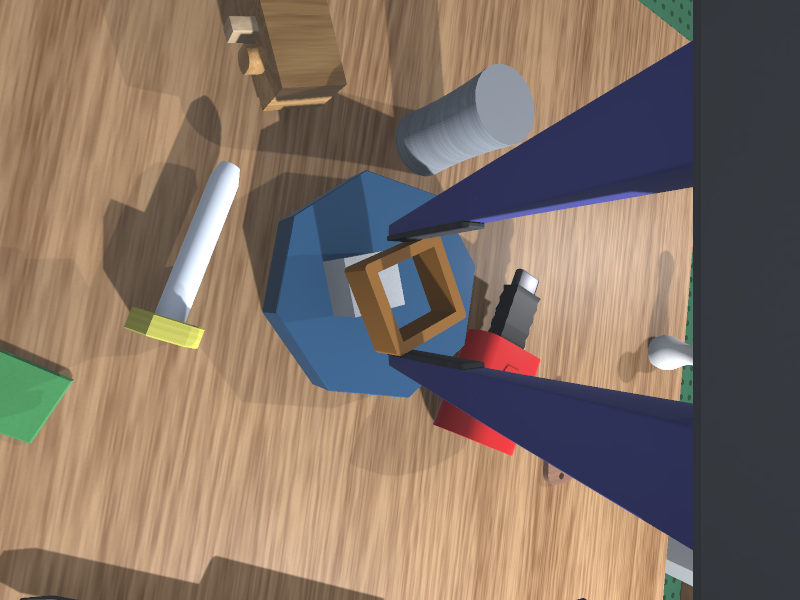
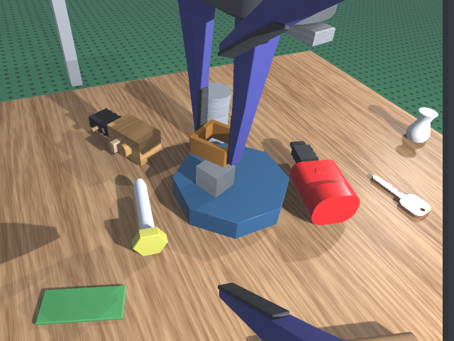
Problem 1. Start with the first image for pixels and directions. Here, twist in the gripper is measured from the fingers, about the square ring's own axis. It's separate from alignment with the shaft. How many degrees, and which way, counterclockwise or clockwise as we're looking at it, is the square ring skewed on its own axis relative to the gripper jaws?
23 degrees counterclockwise

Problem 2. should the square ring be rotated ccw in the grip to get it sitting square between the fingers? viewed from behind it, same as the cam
no

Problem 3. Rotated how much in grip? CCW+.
+23°

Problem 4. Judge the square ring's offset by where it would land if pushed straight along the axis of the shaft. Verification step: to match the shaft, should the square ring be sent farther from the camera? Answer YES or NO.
YES

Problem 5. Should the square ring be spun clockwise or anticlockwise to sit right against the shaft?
clockwise

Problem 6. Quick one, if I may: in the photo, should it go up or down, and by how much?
Up, 4.1 mm

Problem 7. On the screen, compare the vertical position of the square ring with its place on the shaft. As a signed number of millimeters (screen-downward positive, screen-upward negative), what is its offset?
+4.1 mm

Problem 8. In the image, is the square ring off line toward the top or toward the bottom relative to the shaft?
Toward the bottom
